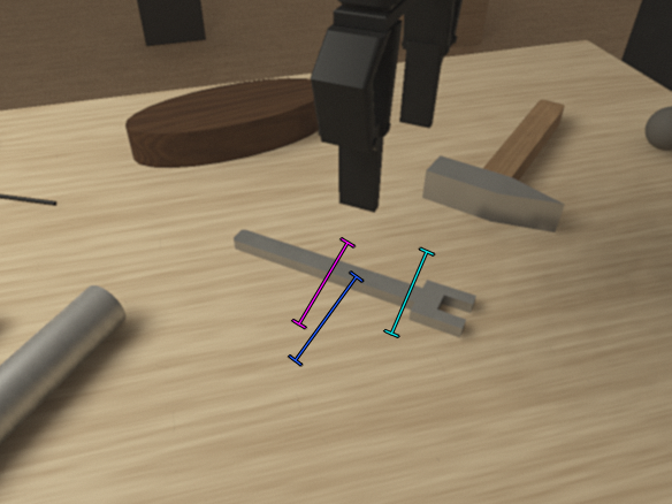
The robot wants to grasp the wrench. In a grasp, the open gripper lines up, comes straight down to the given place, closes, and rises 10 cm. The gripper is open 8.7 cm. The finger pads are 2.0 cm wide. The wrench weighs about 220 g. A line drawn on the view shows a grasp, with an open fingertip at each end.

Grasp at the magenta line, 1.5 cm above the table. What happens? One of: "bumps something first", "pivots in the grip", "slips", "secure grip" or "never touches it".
never touches it
